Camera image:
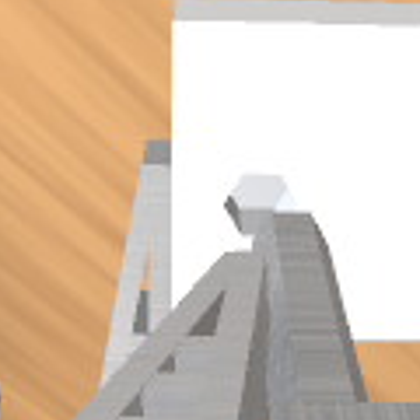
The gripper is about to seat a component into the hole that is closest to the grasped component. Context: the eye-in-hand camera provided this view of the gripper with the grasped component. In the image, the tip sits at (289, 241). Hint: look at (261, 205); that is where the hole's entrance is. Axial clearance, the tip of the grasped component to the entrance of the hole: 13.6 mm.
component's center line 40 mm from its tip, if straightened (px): (320, 412)
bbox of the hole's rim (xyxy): [225, 173, 296, 236]
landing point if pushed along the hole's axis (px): (282, 201)
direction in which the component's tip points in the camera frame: [-0.11, -0.27, 0.96]
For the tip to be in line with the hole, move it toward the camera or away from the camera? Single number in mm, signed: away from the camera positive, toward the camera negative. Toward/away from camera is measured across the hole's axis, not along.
0.1
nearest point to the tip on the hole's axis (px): (266, 245)
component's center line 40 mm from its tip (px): (320, 412)
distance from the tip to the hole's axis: 2.6 mm
